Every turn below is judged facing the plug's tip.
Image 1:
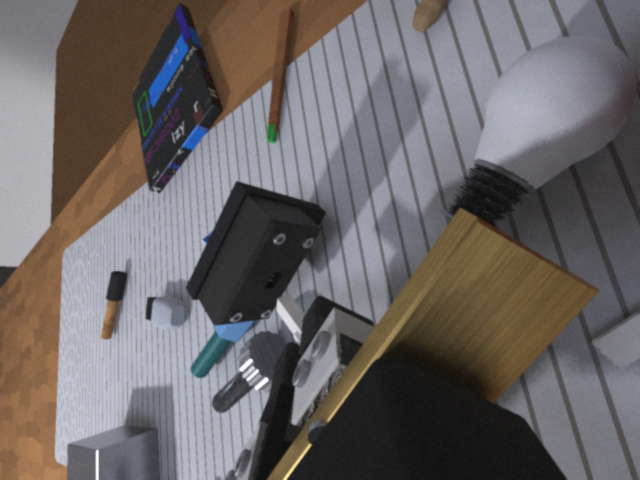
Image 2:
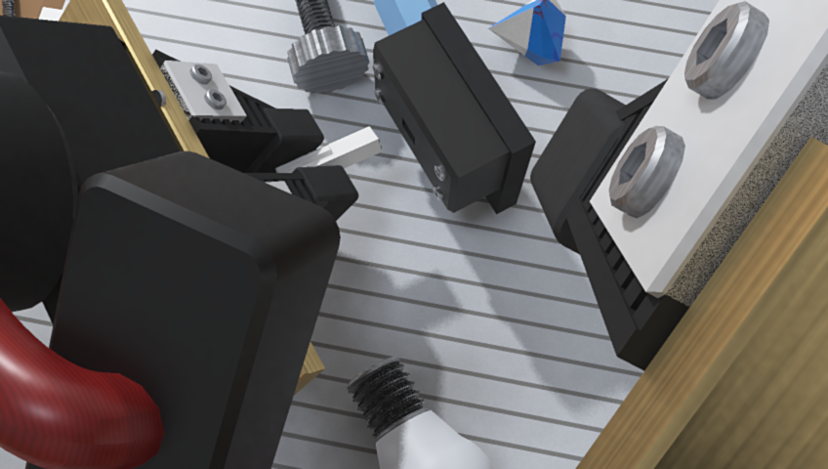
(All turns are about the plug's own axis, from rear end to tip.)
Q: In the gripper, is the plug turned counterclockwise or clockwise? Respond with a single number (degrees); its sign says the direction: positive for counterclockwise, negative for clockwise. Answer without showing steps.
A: -30
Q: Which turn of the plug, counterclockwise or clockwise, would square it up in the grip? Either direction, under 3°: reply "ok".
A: counterclockwise
